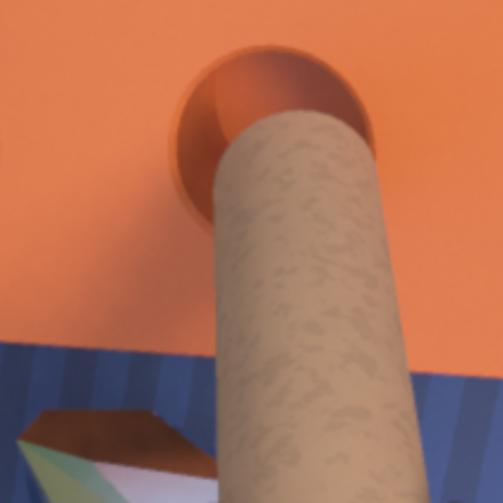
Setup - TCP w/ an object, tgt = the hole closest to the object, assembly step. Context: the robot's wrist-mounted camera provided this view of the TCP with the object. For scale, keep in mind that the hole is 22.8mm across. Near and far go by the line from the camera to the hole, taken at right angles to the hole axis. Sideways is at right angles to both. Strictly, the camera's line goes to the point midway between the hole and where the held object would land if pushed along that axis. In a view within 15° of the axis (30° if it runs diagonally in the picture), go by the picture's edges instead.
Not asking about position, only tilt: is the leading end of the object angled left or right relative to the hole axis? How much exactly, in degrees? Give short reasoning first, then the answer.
Leading end at (294, 181)
50 mm back along its center line: (317, 445)
If it were straight, that would be at (201, 364)
The difference has a component of 143.0 px right
At about 11.11 px/mm, that's 143.0 / 11.11 = 12.9 mm
Its rear end leans asin(12.9 / 50) = 15° that way, so its leading end points left
So: 15° left
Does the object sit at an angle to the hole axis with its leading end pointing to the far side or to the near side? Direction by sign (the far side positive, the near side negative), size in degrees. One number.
-3
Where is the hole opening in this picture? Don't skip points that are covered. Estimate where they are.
(270, 155)
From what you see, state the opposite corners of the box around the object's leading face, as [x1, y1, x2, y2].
[231, 120, 358, 238]
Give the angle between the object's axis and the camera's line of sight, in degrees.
27
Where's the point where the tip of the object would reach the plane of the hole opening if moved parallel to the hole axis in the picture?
(304, 163)
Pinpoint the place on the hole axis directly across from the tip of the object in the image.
(260, 173)
